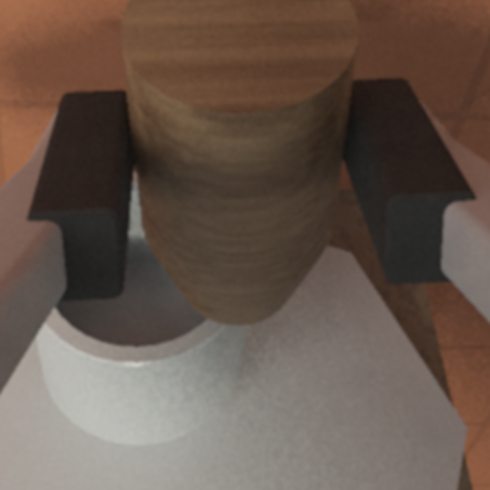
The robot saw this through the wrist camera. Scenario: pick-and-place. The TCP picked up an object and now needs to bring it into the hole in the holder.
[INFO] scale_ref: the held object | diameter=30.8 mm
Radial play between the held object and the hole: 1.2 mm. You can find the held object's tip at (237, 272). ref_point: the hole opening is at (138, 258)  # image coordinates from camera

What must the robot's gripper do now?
Swing the object's back end 2° right, pivoting on its leading end. Move the object 17.0 mm left and 3.0 mm away from the camera. Then push it straight in.
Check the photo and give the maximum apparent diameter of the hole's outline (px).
191 px
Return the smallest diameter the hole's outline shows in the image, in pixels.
163 px
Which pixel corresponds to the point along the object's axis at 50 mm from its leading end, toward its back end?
(238, 68)
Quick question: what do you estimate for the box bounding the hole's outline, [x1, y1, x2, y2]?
[42, 183, 233, 346]
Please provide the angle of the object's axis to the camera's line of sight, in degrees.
32°
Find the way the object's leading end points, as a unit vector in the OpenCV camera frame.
[0.01, 0.73, 0.69]
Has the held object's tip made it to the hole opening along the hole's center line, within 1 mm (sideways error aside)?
Yes
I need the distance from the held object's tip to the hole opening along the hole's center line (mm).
0.5 mm
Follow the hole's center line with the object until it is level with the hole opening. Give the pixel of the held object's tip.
(237, 274)
